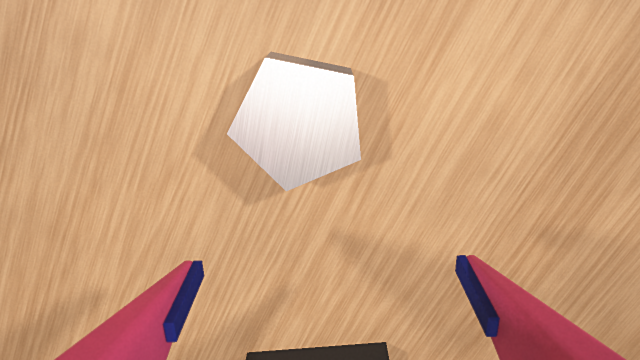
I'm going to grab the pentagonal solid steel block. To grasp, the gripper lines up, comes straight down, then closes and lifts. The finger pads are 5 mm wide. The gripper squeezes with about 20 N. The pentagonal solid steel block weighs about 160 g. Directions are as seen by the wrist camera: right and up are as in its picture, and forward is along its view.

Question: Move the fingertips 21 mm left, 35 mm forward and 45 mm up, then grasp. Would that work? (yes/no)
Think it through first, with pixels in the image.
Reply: Open fingertips: (170, 118) and (366, 114)
Their height above the table: 4 mm
Way in: clear.
The fingers overlap it by 12 mm from their tips.
Width at the pads: 42 mm
Once gripped, the pads press on it head-on.
Weight: about 160 g
Center of mass: (299, 119), 2 mm horizontally from the middle of where it's gripped
The pads can hold that.
Answer: yes

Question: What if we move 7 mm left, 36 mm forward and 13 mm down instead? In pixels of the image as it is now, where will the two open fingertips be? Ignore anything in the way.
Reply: (211, 284) and (405, 280)

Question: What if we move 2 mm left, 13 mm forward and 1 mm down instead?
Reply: (206, 262) and (433, 258)

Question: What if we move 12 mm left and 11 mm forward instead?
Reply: (171, 258) and (401, 254)
